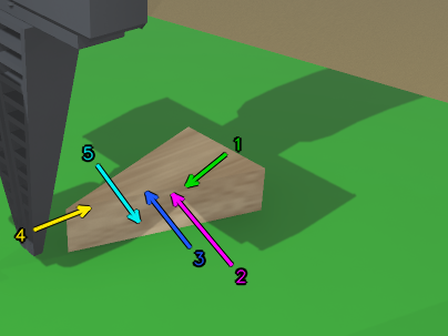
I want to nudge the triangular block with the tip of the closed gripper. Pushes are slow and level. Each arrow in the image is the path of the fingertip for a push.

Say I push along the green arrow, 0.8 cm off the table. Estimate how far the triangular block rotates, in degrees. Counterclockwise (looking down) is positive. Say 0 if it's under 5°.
0
